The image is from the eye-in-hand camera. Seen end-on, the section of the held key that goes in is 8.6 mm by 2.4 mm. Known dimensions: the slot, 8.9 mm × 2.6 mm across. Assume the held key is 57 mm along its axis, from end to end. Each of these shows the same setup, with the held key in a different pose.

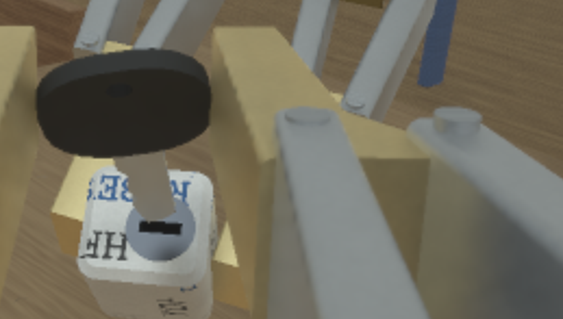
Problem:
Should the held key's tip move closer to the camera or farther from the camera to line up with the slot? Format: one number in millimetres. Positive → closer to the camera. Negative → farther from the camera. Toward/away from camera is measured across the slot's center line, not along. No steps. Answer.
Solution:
-1.3
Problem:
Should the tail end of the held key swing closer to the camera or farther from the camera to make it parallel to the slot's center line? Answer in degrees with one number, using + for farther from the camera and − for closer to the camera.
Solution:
-2
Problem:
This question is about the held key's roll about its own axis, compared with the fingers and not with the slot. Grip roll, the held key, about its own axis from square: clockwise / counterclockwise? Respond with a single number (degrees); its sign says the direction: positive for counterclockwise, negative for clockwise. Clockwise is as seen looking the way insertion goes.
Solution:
5
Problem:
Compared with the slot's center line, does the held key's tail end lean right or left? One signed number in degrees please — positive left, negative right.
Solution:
0
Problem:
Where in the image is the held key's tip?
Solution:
[154, 215]
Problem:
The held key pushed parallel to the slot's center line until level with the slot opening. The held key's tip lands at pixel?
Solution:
[159, 234]
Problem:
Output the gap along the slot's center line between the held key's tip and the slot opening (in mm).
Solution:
10.9 mm

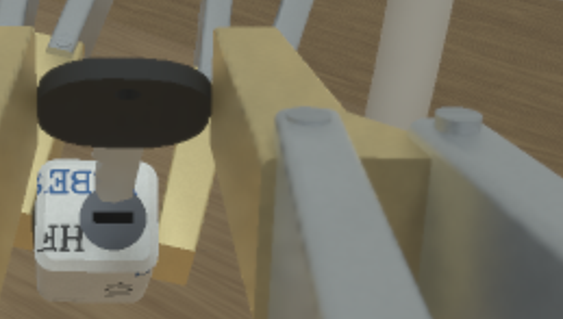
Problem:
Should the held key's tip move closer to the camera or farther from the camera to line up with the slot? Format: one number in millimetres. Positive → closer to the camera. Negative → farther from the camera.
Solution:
-1.6
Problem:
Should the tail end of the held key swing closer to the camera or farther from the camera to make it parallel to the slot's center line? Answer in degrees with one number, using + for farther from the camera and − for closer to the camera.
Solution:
0
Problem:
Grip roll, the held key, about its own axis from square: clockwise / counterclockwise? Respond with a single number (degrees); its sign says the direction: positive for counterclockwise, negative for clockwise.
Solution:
0
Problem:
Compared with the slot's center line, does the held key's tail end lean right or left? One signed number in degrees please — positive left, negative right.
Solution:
0
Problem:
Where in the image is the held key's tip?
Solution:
[109, 196]
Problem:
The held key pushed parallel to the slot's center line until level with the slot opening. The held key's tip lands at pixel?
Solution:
[104, 223]
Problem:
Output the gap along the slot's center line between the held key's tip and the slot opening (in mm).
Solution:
18.2 mm

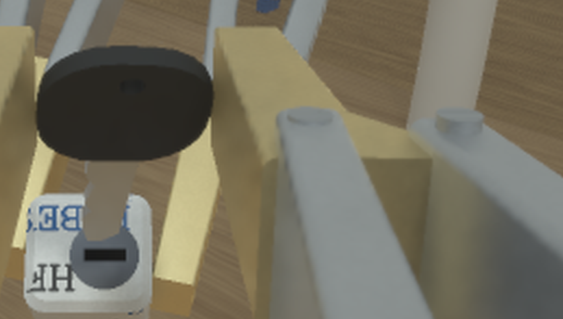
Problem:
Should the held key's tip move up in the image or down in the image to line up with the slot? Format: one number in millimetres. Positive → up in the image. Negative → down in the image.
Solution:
0.2
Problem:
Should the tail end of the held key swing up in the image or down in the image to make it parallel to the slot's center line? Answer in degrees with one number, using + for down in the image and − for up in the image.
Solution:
12
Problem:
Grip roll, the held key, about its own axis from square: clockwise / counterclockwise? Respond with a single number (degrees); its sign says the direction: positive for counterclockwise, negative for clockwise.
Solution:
4
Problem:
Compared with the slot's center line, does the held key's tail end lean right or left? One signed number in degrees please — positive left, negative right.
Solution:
-8
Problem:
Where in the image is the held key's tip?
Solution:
[93, 235]
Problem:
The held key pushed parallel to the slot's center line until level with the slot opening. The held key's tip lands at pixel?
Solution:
[96, 255]
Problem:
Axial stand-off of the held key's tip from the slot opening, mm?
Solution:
Unclear from nearly end-on: roughly 13 to 34 mm. A look from the side would help.

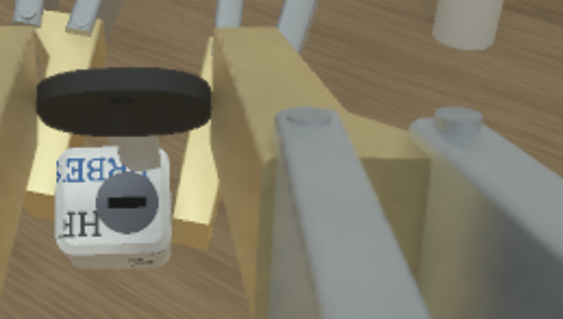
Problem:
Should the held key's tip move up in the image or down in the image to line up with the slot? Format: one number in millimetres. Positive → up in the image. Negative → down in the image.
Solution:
-2.1
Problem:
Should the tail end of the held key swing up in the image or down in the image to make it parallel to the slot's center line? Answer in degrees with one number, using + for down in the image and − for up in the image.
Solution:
0
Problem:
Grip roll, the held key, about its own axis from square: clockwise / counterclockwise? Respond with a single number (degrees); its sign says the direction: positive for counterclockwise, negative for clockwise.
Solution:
0
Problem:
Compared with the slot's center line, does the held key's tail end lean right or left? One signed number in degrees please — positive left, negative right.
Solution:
1
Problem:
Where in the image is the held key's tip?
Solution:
[139, 165]
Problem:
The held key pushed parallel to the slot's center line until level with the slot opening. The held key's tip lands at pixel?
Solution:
[143, 193]
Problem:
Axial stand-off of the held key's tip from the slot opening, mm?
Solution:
Unclear from nearly end-on: roughly 26 to 49 mm. A look from the side would help.

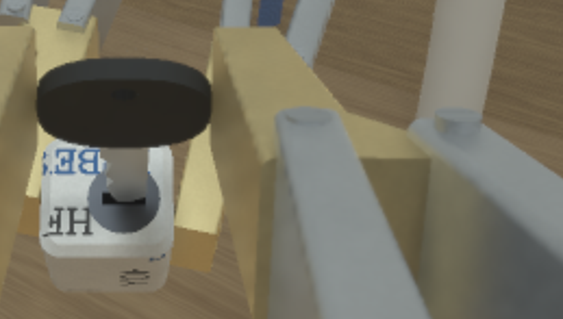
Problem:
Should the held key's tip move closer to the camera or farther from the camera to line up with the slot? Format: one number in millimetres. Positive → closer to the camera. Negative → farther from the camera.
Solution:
0.0
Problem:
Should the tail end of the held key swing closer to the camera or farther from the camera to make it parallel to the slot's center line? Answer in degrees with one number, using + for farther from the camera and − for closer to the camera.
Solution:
0
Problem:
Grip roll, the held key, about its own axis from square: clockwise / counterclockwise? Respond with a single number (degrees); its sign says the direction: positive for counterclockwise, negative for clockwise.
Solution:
0
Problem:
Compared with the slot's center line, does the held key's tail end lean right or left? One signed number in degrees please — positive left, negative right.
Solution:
0
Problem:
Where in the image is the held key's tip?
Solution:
[123, 195]
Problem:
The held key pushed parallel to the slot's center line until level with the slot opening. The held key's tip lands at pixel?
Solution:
[123, 198]
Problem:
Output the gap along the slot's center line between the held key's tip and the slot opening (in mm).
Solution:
1.6 mm

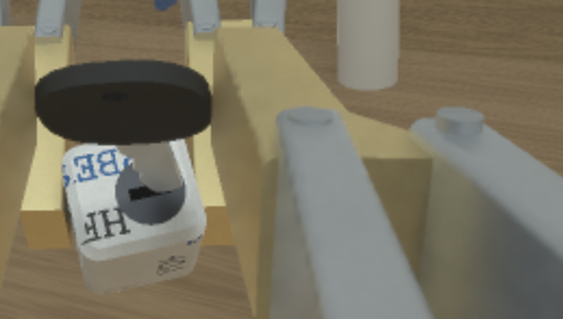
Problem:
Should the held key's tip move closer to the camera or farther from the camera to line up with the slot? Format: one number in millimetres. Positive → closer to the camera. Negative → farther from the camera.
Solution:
-0.8
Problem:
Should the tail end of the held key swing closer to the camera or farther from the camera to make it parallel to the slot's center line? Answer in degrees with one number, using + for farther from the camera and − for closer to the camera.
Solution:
3
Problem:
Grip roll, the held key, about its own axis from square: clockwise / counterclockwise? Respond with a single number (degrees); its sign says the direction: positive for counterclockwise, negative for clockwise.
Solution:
0
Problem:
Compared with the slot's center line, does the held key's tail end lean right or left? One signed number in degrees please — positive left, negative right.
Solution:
10
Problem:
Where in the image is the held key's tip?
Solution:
[162, 185]
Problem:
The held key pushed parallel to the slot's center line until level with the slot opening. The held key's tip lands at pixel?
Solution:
[161, 195]
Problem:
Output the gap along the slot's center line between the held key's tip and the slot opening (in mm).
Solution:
6.2 mm

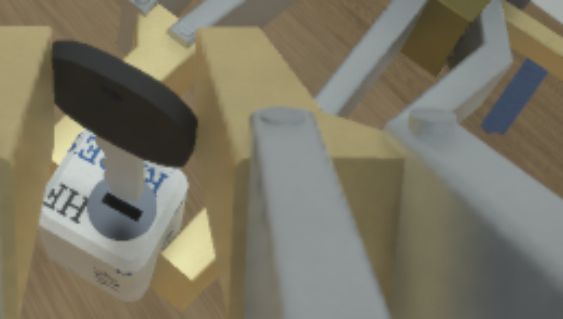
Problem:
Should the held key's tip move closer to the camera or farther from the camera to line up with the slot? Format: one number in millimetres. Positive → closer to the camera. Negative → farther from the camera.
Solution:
0.0
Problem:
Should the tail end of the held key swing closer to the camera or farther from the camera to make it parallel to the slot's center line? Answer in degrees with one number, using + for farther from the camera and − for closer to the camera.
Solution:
0
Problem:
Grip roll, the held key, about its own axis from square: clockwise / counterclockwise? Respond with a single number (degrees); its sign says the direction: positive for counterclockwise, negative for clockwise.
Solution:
-30
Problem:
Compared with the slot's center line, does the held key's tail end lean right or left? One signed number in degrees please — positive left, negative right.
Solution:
0
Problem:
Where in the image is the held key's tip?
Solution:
[121, 191]
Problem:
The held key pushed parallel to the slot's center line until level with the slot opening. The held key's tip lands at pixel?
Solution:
[122, 206]
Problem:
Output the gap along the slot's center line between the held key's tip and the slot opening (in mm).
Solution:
10.2 mm

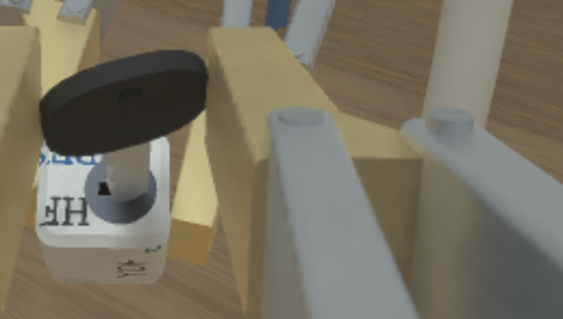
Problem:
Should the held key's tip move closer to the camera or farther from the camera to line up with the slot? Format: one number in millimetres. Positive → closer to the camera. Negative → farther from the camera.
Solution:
-1.7
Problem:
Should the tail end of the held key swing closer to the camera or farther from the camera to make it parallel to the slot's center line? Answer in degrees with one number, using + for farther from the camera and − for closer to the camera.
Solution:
0
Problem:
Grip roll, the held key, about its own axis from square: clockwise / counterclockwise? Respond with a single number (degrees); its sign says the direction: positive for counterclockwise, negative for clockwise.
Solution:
16
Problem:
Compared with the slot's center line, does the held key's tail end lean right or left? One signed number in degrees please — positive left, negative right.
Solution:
0
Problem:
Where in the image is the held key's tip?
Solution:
[124, 195]
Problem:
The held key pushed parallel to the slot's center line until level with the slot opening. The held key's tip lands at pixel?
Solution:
[124, 197]
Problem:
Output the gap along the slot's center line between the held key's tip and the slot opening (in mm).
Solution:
0.9 mm
